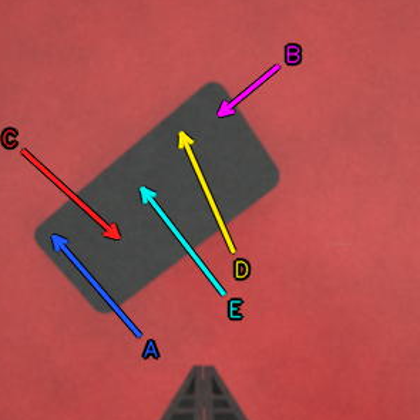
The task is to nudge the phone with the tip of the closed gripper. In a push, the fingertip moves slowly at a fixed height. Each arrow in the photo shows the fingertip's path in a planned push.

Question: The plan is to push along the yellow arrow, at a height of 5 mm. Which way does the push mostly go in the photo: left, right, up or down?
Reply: up

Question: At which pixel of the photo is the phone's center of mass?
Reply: (155, 207)

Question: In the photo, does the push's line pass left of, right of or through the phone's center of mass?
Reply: Right of it

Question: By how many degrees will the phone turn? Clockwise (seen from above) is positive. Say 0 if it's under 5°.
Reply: -39
